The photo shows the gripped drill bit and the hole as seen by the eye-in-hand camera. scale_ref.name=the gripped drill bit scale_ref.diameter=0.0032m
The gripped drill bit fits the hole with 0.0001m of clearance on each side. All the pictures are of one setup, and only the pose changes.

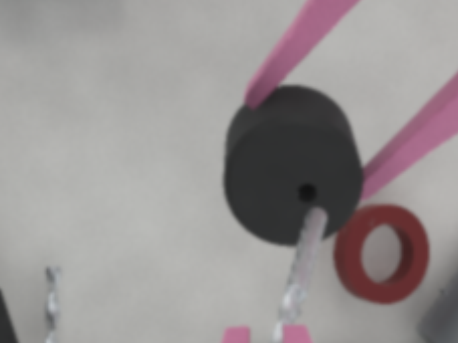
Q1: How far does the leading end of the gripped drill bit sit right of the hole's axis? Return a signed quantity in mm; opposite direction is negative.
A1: 1.0

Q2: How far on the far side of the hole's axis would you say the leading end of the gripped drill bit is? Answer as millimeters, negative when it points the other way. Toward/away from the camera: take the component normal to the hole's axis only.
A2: -0.2

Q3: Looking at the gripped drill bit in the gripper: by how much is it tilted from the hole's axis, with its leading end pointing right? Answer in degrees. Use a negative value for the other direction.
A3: 10.7

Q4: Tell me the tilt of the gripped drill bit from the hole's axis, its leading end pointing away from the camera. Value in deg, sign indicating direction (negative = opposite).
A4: -2.7
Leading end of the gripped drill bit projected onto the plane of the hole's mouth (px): [313, 191]
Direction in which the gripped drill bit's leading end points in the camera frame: [0.17, -0.47, 0.87]
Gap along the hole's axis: 11.1 mm

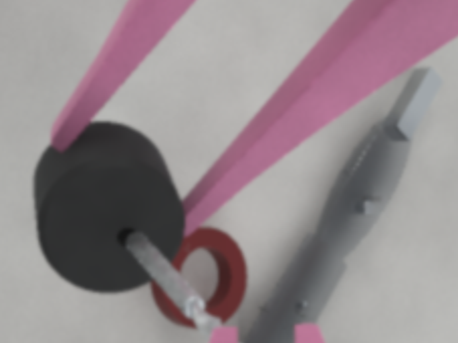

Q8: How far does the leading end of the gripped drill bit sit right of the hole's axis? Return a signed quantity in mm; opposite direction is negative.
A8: 1.0

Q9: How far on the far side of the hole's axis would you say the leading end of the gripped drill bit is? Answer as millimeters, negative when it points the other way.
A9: -0.7

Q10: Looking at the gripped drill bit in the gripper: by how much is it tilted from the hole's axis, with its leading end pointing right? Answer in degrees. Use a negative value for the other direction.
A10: -11.9
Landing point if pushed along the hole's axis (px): [132, 232]
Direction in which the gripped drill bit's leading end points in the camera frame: [-0.41, -0.38, 0.83]
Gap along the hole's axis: 3.6 mm

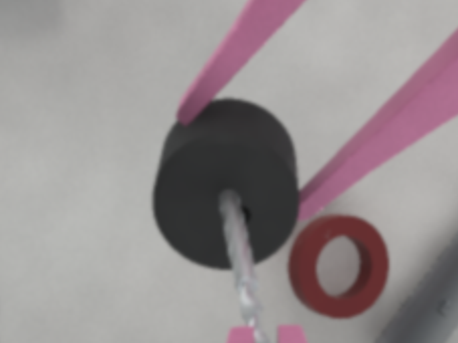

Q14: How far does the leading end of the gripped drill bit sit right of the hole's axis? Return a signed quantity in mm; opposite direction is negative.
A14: -2.0

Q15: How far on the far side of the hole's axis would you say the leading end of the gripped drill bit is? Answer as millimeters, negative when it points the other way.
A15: -3.4

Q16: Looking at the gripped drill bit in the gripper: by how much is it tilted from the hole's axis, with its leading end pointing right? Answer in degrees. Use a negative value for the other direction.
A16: -7.7

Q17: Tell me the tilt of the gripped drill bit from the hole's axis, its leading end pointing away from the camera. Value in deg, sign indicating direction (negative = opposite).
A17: -7.2
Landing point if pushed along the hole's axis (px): [228, 194]
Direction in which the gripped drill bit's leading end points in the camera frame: [-0.13, -0.54, 0.83]
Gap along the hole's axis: 1.1 mm

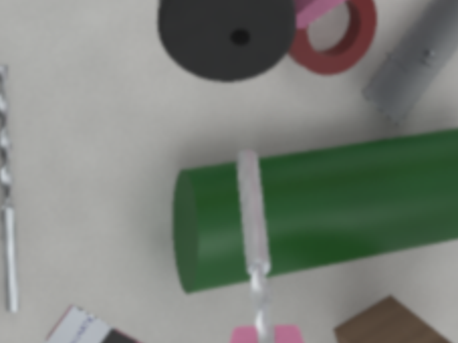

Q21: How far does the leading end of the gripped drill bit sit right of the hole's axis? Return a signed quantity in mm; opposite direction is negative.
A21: 0.7

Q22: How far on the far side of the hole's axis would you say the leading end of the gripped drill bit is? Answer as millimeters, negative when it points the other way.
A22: 2.5

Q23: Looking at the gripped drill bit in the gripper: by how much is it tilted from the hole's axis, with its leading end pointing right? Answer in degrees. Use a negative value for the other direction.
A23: -3.0

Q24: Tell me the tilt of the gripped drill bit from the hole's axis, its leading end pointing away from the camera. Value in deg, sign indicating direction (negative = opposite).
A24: 3.0
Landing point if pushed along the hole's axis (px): [244, 49]
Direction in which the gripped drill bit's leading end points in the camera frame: [-0.07, -0.68, 0.73]
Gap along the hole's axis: 27.7 mm

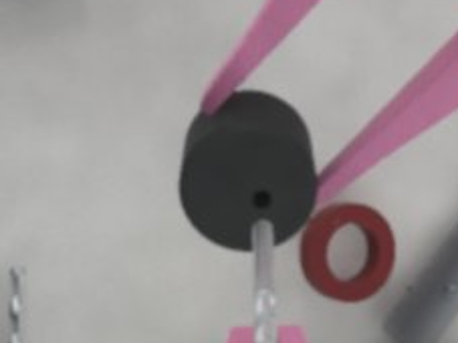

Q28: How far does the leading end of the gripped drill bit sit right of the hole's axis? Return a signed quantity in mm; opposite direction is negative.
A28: 0.0

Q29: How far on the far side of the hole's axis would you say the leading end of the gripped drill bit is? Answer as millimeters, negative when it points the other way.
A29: 0.0

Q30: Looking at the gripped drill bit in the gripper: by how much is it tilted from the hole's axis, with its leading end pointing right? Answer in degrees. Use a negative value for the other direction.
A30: 0.0

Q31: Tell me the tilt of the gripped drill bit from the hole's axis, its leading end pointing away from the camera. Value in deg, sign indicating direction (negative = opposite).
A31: 0.0
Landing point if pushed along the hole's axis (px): [261, 199]
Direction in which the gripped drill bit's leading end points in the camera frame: [-0.01, -0.43, 0.91]
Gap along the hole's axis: 11.9 mm

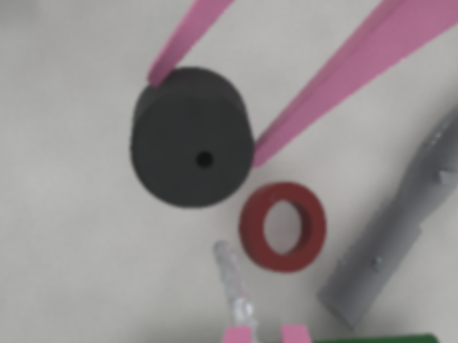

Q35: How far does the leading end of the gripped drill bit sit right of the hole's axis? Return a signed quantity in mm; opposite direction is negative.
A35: 1.3

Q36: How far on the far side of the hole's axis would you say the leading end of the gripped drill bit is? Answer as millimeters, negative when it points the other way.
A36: 3.3

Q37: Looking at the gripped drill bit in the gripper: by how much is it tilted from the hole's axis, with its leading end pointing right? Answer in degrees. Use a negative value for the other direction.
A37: -3.9

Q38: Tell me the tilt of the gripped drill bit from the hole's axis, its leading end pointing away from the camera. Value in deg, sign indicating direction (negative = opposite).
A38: 1.9
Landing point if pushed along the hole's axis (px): [213, 176]
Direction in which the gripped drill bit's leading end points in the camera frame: [-0.14, -0.35, 0.93]
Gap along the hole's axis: 35.7 mm
